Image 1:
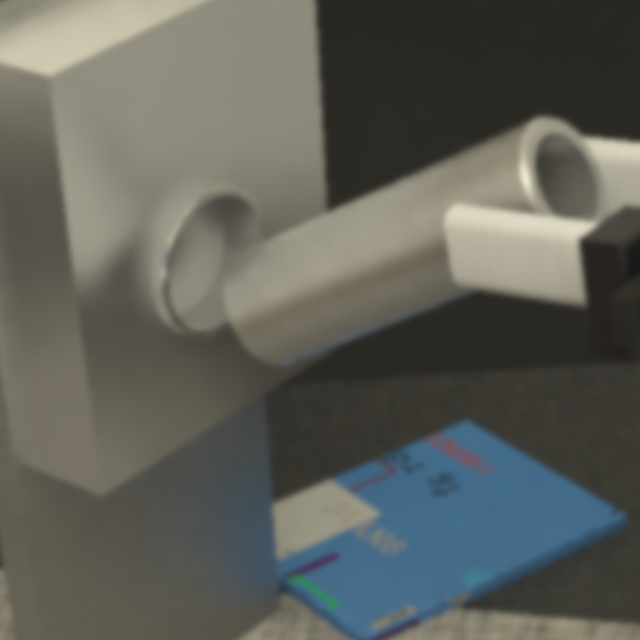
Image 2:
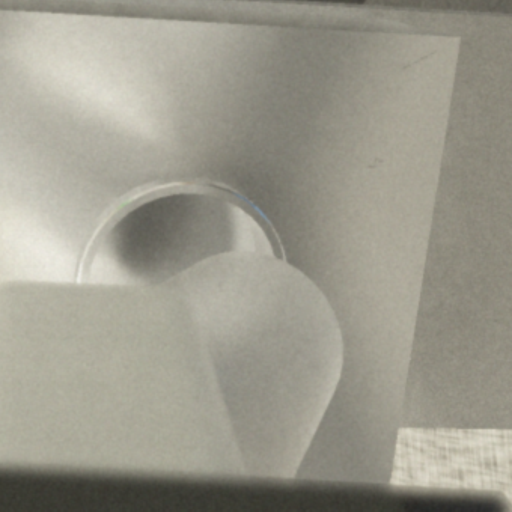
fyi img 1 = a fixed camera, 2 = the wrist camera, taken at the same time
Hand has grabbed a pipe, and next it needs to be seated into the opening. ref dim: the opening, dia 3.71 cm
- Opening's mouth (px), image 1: (215, 263)
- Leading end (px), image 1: (267, 307)
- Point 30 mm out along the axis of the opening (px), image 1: (301, 291)
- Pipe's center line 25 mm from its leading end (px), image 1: (336, 278)
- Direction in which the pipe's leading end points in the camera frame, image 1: [-0.67, 0.19, 0.71]
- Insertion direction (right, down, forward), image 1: [-0.73, -0.34, 0.59]
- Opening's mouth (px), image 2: (183, 285)
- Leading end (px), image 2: (247, 342)
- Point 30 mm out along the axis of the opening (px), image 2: (227, 357)
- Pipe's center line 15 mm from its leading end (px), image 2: (226, 364)
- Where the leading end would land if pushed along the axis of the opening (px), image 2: (216, 297)
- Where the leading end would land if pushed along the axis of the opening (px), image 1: (212, 289)
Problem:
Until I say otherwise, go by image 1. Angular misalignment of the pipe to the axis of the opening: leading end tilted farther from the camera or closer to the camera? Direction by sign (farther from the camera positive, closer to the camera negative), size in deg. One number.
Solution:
11.0
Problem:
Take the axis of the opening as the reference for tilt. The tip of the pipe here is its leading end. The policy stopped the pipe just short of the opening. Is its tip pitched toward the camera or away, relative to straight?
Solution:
Its tip is pitched away from the camera.
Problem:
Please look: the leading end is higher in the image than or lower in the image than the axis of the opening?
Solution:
Lower
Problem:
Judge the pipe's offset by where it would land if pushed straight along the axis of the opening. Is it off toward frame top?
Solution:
No
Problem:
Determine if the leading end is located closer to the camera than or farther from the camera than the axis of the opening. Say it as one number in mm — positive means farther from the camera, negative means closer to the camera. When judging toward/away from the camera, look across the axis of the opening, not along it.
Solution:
2
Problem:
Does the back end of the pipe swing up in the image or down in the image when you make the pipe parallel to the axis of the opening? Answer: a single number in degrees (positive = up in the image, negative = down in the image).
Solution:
-30.1
